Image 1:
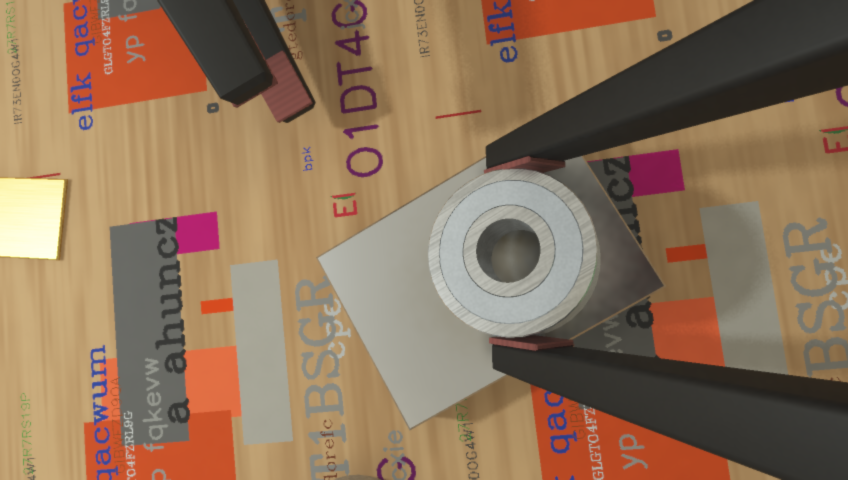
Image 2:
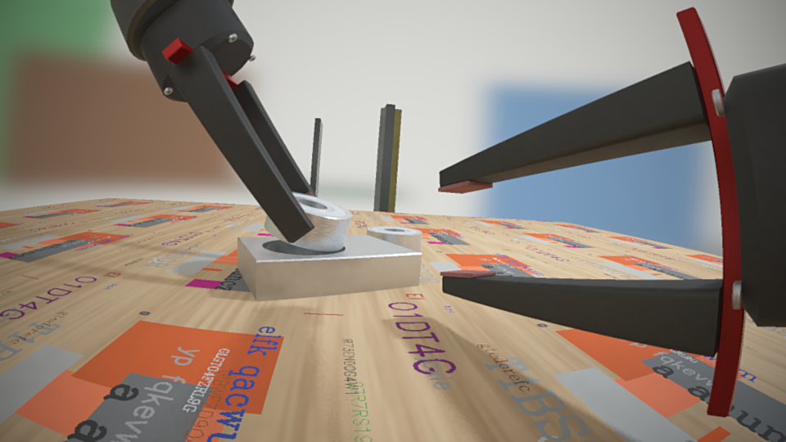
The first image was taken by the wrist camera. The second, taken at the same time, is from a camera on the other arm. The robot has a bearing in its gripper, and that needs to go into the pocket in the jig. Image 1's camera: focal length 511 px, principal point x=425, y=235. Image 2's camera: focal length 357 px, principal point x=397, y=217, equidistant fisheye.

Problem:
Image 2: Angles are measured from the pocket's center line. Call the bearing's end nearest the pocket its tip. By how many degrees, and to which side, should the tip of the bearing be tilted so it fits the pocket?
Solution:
12° to the right
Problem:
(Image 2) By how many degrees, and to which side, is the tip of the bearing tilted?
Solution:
12° to the left
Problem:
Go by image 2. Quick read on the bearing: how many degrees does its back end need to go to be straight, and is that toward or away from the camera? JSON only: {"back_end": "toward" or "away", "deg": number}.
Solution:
{"back_end": "away", "deg": 8}
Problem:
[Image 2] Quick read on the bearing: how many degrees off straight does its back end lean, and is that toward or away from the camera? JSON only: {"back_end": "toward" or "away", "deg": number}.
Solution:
{"back_end": "toward", "deg": 8}
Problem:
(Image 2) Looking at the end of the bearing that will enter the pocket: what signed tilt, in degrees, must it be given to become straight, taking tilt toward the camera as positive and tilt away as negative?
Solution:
8°
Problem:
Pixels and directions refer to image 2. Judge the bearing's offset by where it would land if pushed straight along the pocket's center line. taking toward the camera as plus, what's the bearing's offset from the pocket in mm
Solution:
-4 mm
